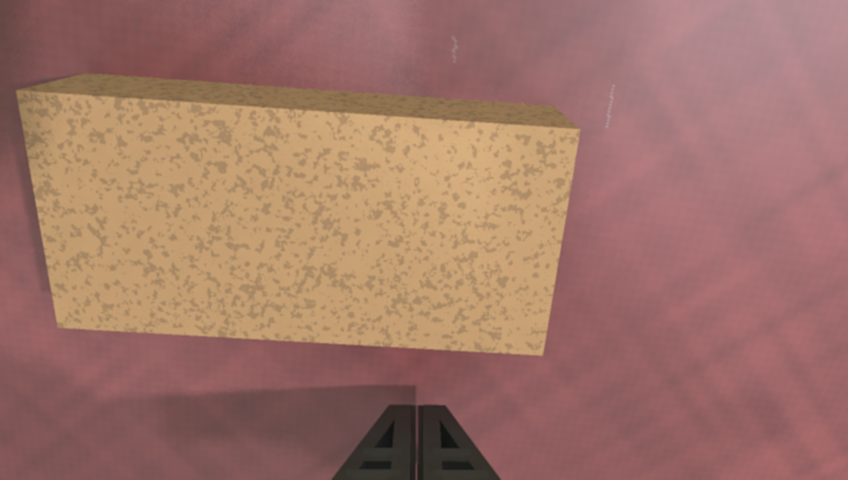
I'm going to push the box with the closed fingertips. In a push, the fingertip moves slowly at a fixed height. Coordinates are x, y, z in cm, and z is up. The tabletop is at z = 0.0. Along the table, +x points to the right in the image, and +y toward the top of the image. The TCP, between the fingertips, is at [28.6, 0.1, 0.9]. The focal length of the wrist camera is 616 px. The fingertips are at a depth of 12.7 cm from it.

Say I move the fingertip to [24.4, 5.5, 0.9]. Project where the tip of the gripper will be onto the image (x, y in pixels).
[174, 174]

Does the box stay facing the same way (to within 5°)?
No

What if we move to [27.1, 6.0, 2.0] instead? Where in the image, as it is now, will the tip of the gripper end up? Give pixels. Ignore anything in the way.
[321, 159]
